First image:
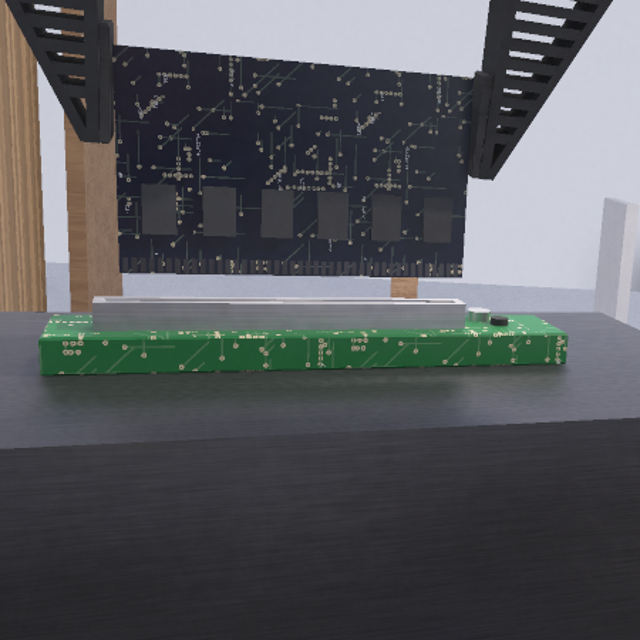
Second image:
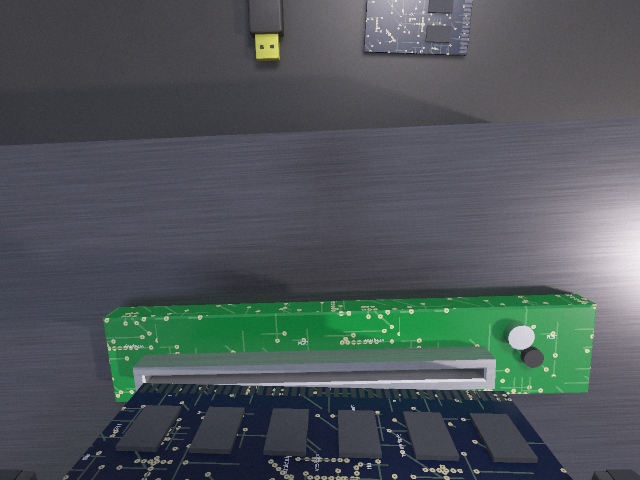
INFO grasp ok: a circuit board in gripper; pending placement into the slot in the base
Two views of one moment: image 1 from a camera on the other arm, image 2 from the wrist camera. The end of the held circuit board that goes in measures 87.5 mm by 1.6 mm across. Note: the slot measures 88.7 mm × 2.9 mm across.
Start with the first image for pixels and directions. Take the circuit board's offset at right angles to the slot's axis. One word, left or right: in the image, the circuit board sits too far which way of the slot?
right
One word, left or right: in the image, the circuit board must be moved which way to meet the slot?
left
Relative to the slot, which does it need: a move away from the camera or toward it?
toward
